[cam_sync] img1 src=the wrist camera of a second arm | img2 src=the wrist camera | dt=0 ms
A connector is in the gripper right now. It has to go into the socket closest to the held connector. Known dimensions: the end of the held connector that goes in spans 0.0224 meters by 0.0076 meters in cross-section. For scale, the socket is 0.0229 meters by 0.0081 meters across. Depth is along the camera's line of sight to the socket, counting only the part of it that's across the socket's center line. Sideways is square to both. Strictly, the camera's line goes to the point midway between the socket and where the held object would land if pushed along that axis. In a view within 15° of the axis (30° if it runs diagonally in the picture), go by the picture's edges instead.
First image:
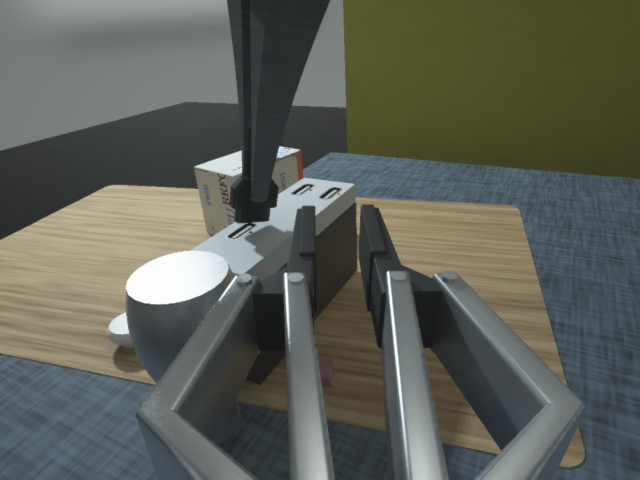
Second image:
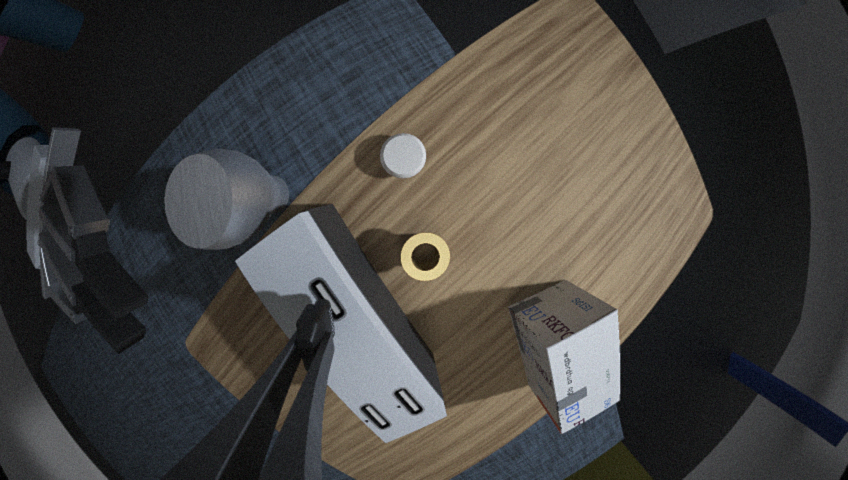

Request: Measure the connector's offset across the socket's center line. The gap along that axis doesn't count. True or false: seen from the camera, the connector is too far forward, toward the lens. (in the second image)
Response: False
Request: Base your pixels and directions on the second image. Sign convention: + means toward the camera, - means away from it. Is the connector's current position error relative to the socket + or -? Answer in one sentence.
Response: The error is -.
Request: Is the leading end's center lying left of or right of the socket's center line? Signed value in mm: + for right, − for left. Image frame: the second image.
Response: 4
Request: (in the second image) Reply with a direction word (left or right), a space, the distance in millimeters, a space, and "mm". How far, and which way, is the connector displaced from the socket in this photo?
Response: right 4 mm
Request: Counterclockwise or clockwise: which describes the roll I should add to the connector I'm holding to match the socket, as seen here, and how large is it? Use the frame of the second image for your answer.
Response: Counterclockwise, 32°.
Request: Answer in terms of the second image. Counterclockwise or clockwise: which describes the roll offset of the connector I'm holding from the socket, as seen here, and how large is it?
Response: Clockwise, 32°.
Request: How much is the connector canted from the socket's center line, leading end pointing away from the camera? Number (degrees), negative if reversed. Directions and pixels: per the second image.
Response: -12
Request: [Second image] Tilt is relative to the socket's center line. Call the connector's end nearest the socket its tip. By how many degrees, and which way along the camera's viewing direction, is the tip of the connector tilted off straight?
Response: 12° toward the camera
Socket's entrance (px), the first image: (241, 230)
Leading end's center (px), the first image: (252, 220)
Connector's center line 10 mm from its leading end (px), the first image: (253, 205)
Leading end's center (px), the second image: (325, 317)
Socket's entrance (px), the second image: (327, 299)
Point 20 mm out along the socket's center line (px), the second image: (318, 316)
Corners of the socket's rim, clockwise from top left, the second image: (308, 285), (320, 277), (346, 314), (334, 321)
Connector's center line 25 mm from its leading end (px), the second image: (310, 351)
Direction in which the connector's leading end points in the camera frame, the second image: [-0.01, -0.36, 0.93]
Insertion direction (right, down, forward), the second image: [-0.09, -0.17, 0.98]
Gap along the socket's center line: 5 mm
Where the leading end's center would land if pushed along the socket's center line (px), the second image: (327, 313)
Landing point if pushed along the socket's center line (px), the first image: (253, 227)
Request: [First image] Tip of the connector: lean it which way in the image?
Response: Right
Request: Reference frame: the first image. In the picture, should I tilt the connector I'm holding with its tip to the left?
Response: No
